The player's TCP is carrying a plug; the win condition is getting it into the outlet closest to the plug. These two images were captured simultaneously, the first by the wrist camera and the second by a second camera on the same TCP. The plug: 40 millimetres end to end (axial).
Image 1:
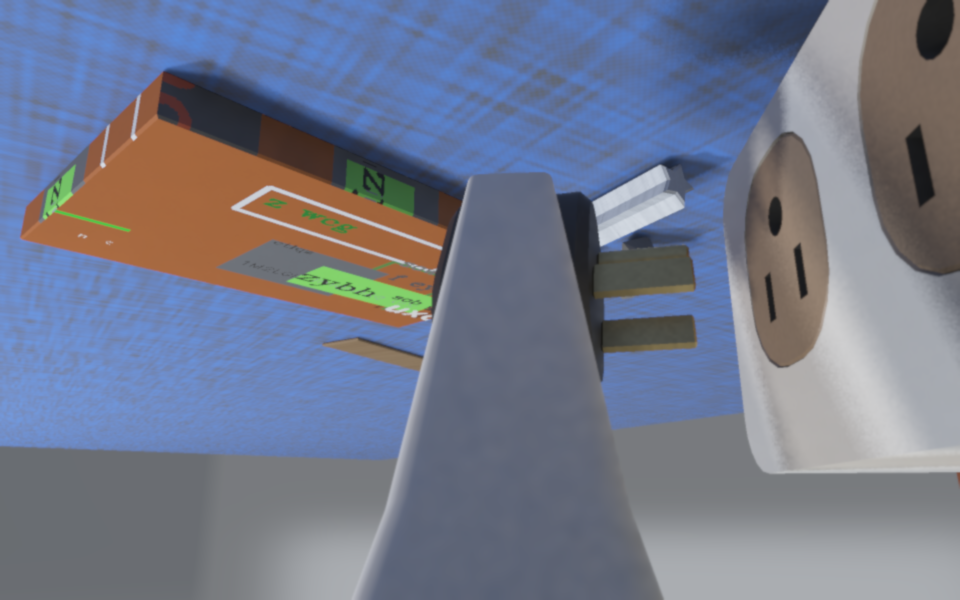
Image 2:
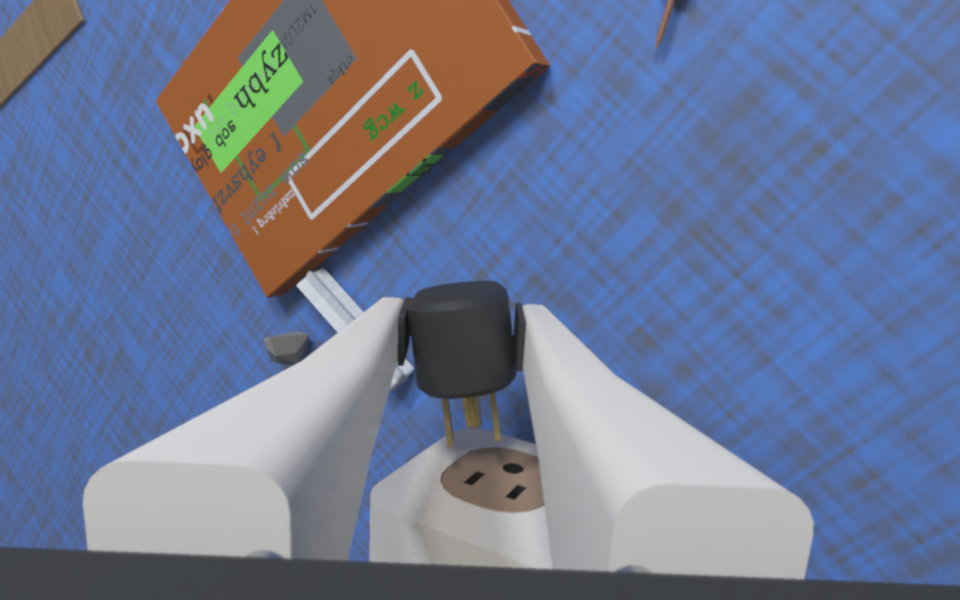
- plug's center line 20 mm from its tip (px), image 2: [465, 363]
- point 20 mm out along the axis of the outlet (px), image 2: [508, 410]
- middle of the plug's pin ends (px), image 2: [474, 433]
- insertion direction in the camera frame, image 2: [-0.05, 0.96, 0.26]
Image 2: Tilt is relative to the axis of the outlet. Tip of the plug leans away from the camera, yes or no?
No
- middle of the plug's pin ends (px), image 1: [692, 281]
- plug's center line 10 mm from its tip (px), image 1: [630, 286]
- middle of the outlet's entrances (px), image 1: [780, 252]
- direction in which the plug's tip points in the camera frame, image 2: [0.11, 0.98, 0.16]
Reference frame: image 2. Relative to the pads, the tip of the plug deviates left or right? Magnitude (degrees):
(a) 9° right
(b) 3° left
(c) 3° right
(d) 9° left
a
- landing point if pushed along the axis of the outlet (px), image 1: [761, 279]
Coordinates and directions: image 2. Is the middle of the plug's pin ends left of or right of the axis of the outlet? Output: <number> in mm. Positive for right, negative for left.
-8.8
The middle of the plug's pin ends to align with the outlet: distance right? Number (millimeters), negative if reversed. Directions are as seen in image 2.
8.8
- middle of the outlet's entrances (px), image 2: [503, 477]
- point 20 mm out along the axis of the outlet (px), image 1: [645, 256]
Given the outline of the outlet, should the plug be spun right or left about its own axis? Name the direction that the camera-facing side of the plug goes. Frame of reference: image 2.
left
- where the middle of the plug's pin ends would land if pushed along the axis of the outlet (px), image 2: [472, 469]
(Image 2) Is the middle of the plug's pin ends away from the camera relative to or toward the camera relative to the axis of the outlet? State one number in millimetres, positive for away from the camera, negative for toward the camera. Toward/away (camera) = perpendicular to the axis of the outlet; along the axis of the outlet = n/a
3.1
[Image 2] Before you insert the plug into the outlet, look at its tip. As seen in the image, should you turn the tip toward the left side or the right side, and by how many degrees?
The left side, 10 degrees
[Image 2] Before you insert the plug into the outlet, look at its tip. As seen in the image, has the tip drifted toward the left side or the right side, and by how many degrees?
The right side, 10 degrees
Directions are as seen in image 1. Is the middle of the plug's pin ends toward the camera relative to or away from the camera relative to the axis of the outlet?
away
